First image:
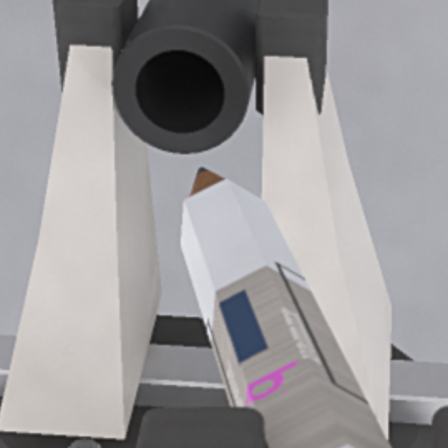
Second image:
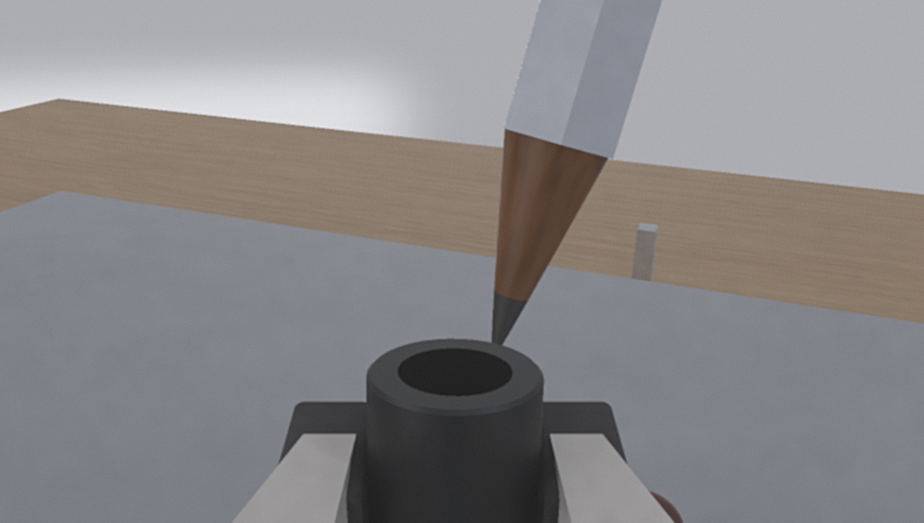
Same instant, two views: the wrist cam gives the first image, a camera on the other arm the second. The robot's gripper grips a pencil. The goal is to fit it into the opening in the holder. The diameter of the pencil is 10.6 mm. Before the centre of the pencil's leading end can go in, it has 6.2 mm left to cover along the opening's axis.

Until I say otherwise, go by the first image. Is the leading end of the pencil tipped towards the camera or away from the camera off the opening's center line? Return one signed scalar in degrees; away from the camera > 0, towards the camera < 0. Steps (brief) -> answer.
Leading end at [202, 171]
50 mm back along its center line: [275, 352]
If it were straight, that would be at [131, 409]
The difference has a component of 85.1 px towards the camera
At about 9.32 px/mm, that's 85.1 / 9.32 = 9.1 mm
Its tail end leans asin(9.1 / 50) = 10° that way, so its leading end points away from the camera
Answer: +10
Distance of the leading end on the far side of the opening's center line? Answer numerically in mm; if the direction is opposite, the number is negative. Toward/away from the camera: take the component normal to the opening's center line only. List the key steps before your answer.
The first image: leading end at [202, 171], opening at [180, 92]
The second image: leading end at [496, 343], opening at [455, 370]
Let g be the gap along the axis, d the offset away from the first image's camera, and s the offset to the right in the first image
s ≈ 5.7 mm
In the first image it looks 8.1 mm out along the axis: 0.4 g + 0.92 d - 0.04 s = 8.1
In the second image it looks 2.5 mm out along the axis: 0.91 g - 0.4 d - 0.12 s = 2.5
Solving: g = 6.3 mm, d = 6.3 mm
Answer: +6.3
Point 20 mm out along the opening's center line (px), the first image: [154, 158]
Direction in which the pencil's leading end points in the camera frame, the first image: [-0.22, -0.34, 0.92]
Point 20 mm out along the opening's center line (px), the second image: [458, 170]
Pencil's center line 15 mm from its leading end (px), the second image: [546, 177]
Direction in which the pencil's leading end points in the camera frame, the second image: [-0.27, 0.95, 0.17]
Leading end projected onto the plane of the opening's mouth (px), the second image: [494, 407]
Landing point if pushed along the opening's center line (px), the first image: [208, 150]
